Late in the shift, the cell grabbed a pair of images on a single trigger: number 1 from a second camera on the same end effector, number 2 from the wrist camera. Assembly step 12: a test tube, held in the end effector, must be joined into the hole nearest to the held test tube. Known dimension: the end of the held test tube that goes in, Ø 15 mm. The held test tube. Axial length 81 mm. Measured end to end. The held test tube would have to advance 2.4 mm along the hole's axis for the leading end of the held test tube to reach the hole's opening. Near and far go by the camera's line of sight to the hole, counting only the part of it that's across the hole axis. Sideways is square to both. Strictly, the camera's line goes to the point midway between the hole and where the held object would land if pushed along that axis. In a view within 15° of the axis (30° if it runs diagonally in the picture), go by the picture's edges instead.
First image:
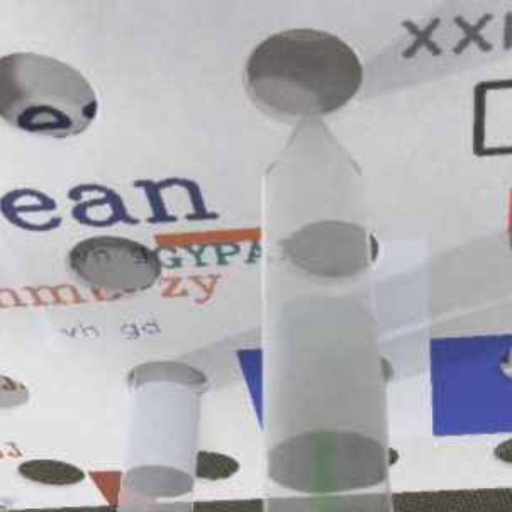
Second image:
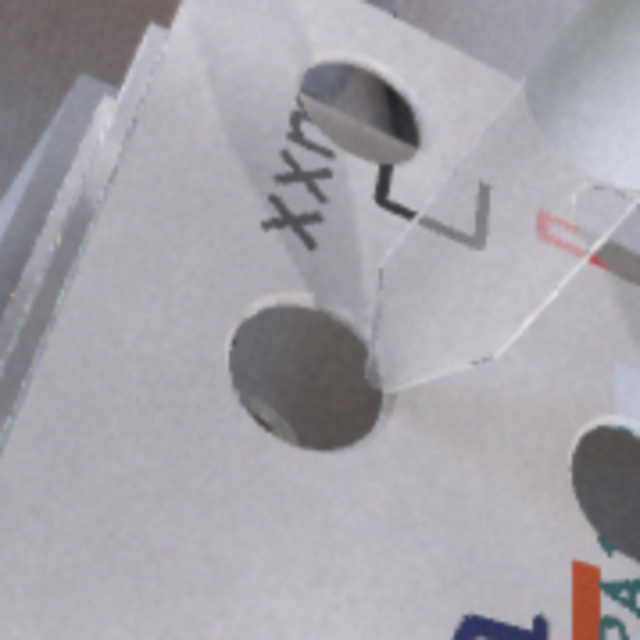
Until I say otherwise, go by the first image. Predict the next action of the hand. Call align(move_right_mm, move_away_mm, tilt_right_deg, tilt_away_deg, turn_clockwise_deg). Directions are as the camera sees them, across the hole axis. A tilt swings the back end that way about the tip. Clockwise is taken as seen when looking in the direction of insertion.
align(-1.0, -6.3, -2, 2, 0)
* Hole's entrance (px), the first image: (304, 79)
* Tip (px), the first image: (310, 123)
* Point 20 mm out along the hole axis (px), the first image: (302, 180)
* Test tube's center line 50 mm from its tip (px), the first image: (323, 396)
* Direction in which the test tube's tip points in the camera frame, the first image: [-0.04, -0.84, 0.54]
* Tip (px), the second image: (382, 377)
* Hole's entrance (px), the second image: (314, 369)
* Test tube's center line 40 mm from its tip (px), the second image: (598, 121)
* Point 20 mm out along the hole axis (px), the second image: (416, 258)
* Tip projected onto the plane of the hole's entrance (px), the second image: (371, 389)
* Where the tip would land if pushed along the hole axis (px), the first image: (310, 112)
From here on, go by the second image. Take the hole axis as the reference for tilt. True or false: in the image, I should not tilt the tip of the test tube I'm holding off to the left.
False
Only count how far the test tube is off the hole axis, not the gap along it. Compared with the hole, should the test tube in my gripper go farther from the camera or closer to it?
It should go closer to the camera.
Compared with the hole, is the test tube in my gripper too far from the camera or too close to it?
It's too far from the camera.
